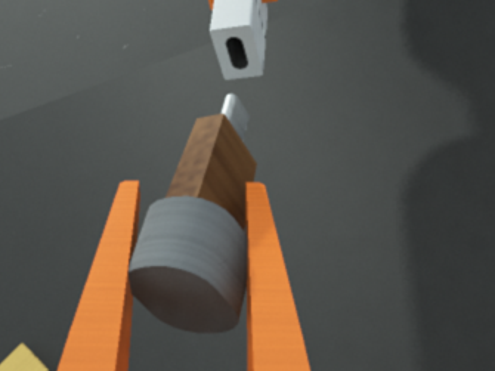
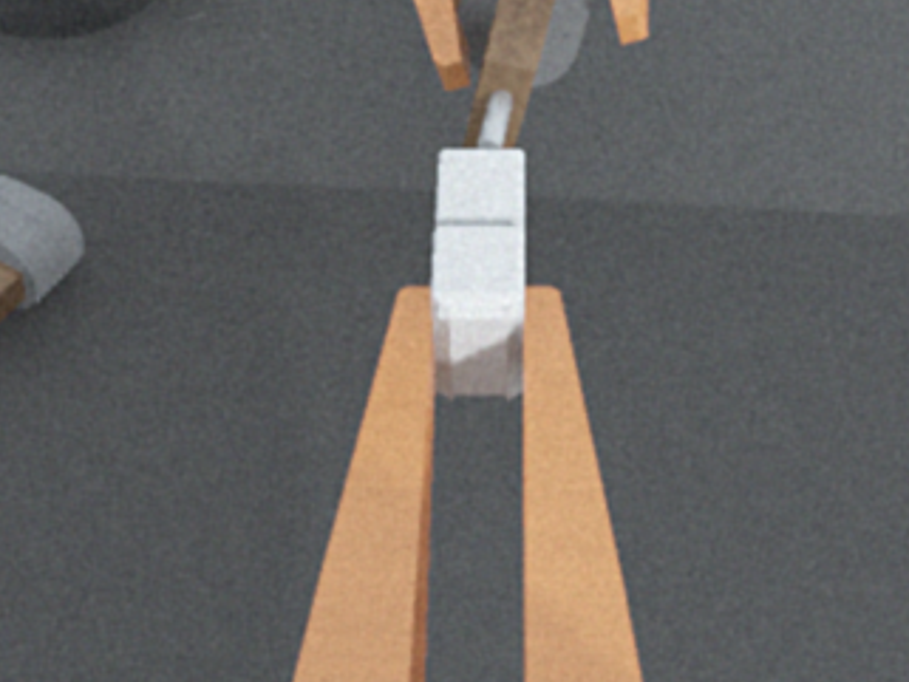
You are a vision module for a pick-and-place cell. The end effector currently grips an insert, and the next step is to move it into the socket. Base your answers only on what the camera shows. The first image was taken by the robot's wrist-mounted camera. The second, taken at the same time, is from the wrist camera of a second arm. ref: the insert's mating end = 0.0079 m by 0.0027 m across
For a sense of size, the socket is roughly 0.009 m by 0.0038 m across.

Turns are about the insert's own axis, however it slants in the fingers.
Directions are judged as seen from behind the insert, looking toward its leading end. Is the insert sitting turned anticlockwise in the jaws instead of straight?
Yes

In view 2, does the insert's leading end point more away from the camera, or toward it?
Toward

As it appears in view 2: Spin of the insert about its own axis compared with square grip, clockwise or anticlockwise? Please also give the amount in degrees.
Clockwise, 28°
